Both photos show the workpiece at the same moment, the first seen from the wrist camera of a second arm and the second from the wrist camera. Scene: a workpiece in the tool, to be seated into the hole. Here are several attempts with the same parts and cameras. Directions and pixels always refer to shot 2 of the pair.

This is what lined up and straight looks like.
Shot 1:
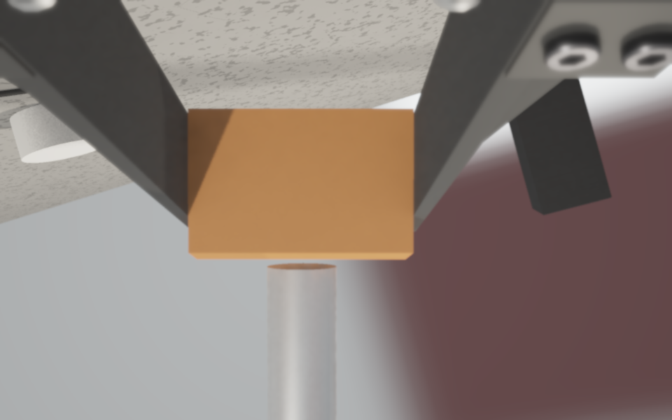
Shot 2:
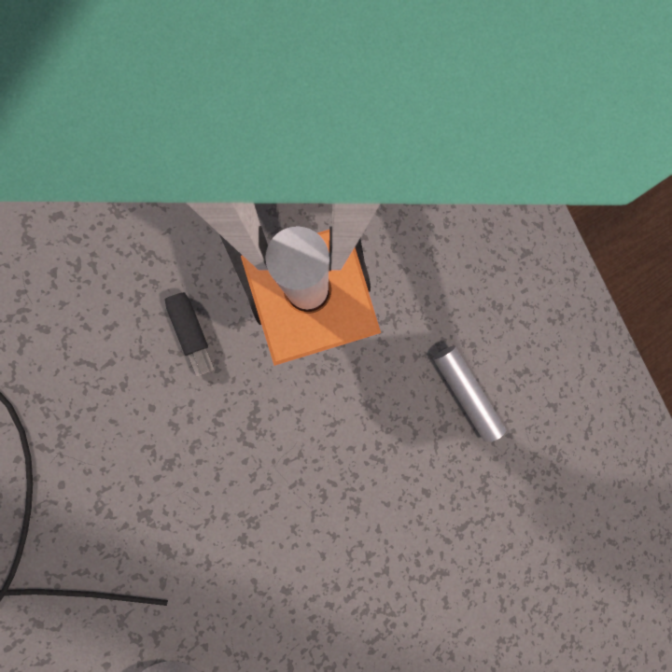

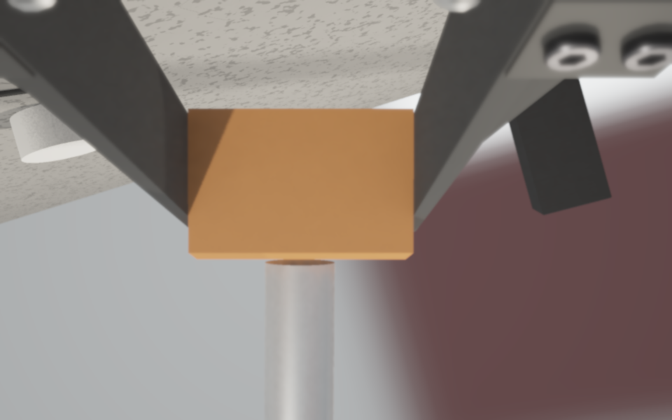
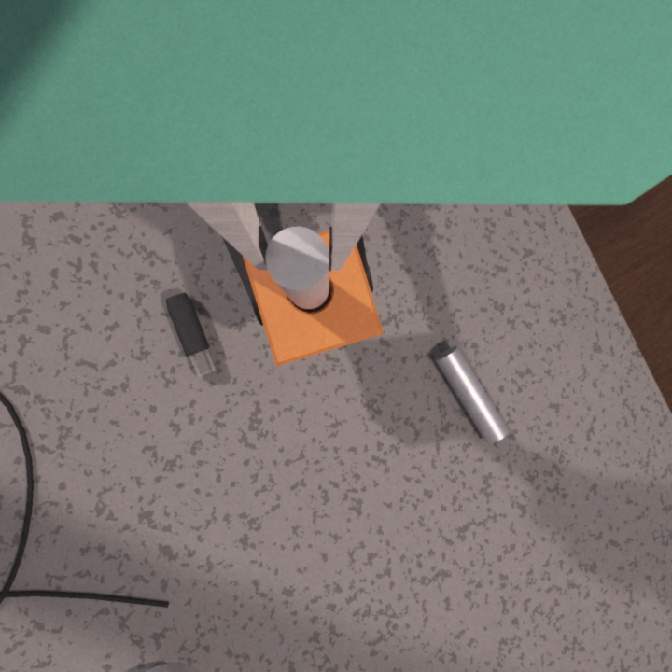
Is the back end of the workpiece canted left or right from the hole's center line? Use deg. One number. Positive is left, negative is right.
0
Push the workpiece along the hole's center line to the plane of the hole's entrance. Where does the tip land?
(308, 289)
